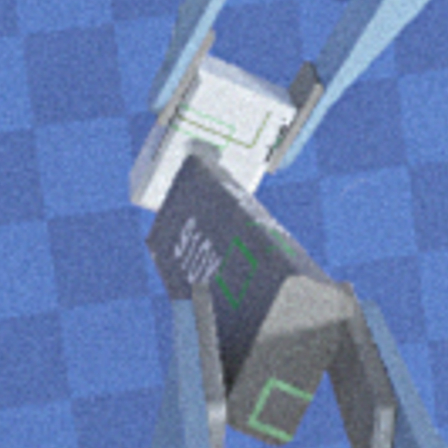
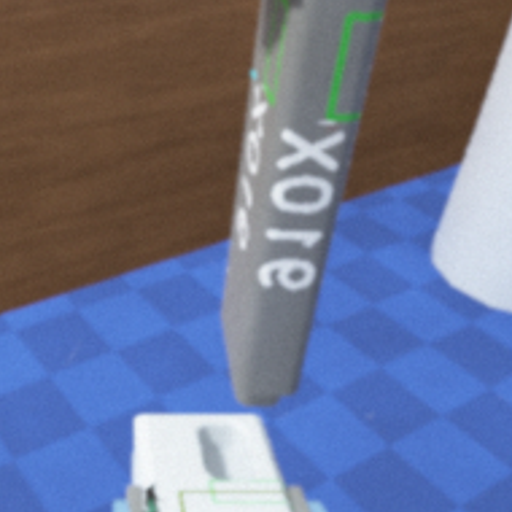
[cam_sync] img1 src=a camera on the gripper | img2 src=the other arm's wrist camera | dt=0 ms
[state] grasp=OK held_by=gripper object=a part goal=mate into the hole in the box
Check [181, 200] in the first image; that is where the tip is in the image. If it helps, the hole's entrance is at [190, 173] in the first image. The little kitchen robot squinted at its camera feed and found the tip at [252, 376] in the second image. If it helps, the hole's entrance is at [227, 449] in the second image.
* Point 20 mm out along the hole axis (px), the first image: [199, 216]
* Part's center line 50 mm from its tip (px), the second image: [300, 99]
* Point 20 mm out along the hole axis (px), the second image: [236, 351]
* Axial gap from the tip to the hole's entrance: 14.9 mm
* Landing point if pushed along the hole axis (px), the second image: [244, 448]
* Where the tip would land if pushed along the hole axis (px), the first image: [176, 169]
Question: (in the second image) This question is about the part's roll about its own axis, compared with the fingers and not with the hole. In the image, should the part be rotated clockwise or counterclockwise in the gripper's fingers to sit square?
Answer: counterclockwise
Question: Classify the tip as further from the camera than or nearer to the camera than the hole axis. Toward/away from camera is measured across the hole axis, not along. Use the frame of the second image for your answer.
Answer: Further
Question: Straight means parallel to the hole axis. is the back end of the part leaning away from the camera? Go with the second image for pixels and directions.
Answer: no
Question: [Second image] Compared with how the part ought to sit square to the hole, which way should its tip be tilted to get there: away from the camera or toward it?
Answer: Toward it
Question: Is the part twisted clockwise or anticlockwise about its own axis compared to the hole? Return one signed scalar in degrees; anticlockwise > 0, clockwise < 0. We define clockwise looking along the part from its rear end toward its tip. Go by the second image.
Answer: -2
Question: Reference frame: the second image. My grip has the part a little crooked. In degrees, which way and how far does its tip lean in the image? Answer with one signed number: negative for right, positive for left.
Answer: 2°
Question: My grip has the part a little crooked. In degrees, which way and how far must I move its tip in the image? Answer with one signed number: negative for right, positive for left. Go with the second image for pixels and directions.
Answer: -2°
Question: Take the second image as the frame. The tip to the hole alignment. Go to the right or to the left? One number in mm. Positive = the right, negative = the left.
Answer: -3.1
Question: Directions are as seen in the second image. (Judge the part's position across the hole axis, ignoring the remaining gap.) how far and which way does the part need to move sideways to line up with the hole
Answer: 3.1 mm left
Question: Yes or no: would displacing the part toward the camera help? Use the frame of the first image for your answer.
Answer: No
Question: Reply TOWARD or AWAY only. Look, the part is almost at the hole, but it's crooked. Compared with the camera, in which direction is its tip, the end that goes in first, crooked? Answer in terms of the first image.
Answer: AWAY
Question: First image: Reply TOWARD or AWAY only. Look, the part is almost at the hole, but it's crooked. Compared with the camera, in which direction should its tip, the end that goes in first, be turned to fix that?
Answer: TOWARD
